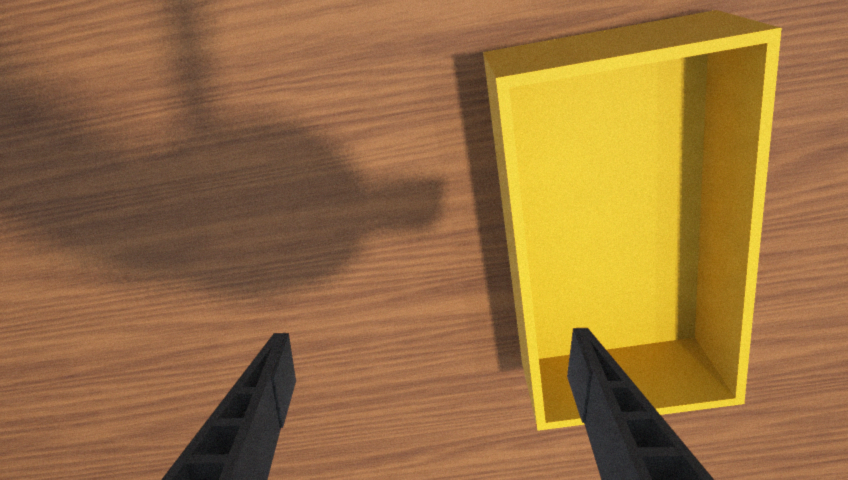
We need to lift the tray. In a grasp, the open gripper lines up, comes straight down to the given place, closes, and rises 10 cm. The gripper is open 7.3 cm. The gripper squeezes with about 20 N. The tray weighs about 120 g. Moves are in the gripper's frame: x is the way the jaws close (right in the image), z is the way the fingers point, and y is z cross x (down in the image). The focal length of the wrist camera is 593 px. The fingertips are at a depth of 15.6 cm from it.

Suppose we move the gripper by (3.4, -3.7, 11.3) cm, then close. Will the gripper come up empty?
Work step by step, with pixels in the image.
Open fingertips: (419, 104) and (600, 100)
Their height above the table: 1.0 cm
Way in: clear.
The fingers overlap it by 3.7 cm from their tips.
Width at the pads: 0.5 cm
Once gripped, the pads press on it head-on.
Weight: about 120 g
Center of mass: (615, 229), 7.7 cm horizontally from the middle of where it's gripped
The pads can hold that.
Answer: No.

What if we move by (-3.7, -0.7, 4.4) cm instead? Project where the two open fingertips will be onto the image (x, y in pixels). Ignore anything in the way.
(202, 256) and (427, 252)

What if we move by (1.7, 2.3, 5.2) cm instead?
(374, 315) and (578, 311)

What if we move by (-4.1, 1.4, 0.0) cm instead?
(148, 399) and (413, 395)

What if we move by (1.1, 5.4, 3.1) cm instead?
(360, 423) and (567, 419)
